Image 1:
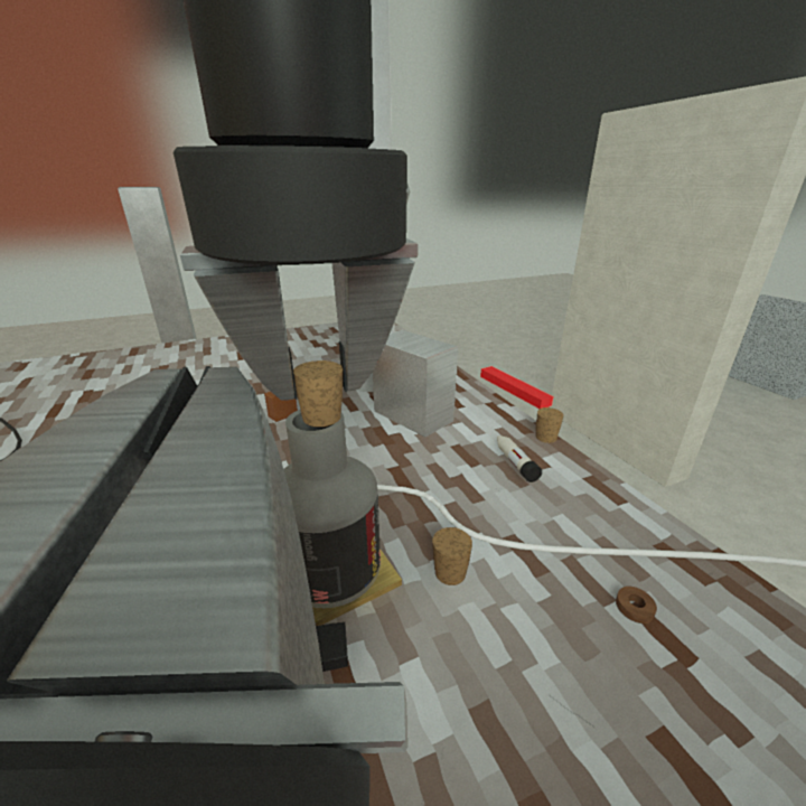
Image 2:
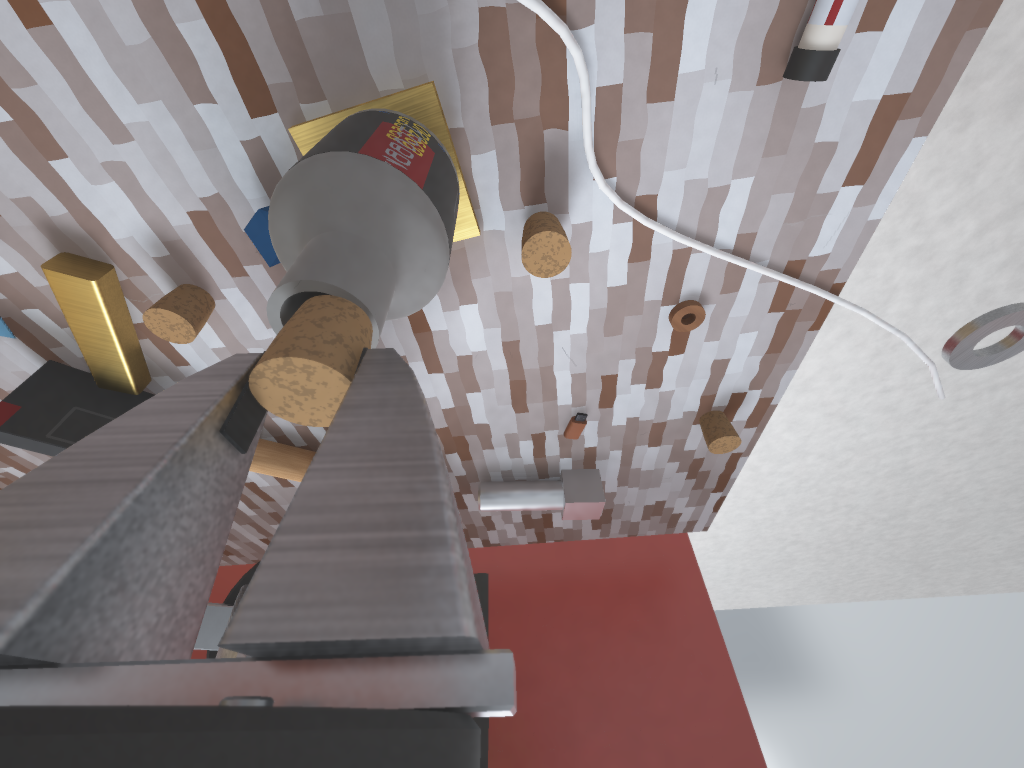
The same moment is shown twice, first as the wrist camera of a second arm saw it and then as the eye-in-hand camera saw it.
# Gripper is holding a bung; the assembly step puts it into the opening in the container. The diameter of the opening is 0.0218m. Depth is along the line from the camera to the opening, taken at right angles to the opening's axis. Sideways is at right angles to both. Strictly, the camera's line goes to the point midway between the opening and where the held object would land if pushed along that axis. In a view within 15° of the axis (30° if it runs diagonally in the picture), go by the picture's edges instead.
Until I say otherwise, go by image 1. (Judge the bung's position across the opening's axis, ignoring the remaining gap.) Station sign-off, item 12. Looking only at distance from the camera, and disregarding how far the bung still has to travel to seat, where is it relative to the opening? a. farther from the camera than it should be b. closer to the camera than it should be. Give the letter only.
a
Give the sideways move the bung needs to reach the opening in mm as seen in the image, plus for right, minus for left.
-3.4 mm
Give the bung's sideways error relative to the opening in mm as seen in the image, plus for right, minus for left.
+3.4 mm
